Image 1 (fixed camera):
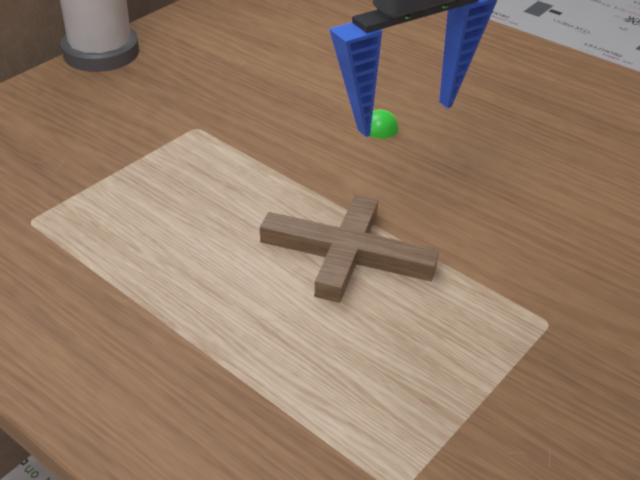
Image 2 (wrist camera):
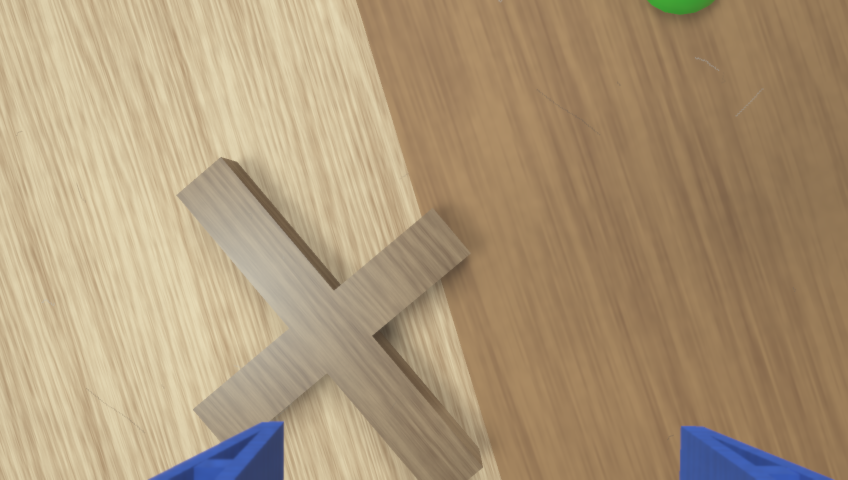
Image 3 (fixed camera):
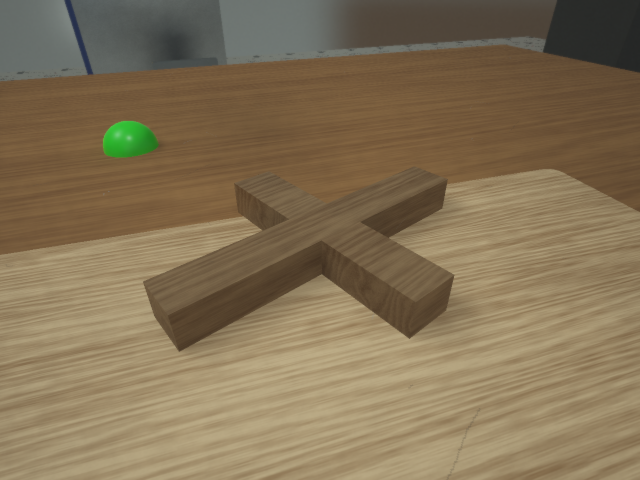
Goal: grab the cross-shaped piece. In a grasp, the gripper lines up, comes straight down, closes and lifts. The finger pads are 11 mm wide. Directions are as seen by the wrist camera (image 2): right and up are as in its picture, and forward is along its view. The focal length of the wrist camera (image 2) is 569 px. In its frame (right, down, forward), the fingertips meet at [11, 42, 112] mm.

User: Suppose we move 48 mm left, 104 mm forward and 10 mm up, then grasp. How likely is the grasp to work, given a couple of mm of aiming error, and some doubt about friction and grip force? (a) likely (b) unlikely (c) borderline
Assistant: b
